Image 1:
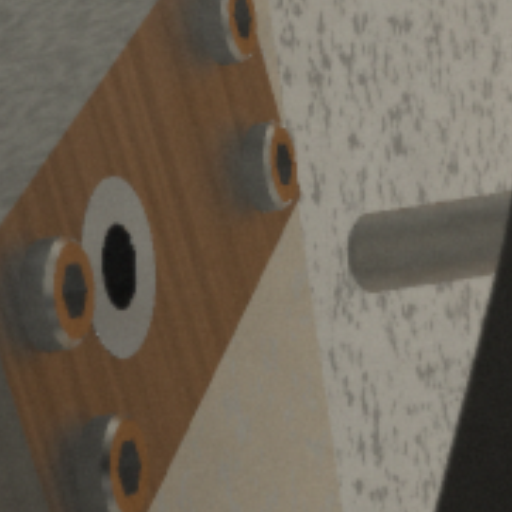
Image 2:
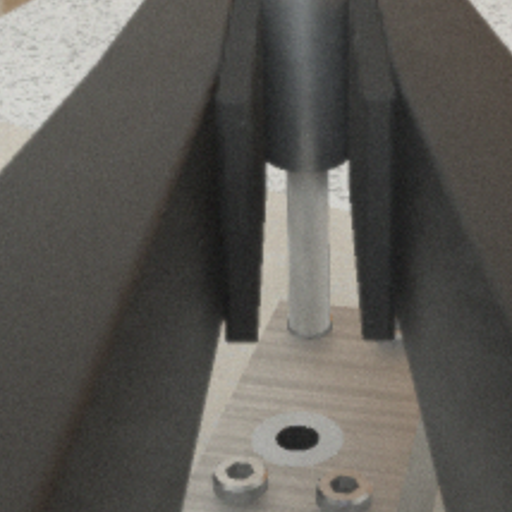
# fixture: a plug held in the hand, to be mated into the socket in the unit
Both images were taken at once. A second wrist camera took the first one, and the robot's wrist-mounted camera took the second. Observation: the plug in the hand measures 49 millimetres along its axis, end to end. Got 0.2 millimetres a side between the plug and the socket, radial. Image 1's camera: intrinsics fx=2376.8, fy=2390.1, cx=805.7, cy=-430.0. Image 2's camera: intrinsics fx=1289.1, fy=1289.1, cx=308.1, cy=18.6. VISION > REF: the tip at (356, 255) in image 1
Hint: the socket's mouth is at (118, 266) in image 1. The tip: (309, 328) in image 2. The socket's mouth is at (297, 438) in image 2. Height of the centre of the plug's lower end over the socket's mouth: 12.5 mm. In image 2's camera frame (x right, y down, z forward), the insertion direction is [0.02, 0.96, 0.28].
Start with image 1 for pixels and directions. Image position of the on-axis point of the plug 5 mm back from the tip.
(449, 240)
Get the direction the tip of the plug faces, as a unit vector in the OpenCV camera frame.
[-0.98, 0.18, 0.10]
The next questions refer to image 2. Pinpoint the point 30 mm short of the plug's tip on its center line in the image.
(304, 32)
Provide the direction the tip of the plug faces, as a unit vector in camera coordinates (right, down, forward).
[0.02, 0.96, 0.28]
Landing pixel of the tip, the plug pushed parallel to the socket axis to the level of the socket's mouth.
(311, 440)
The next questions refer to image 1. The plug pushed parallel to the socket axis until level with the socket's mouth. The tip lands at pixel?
(126, 291)
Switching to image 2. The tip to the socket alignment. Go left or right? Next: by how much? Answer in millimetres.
left, 1.4 mm
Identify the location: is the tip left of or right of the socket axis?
right
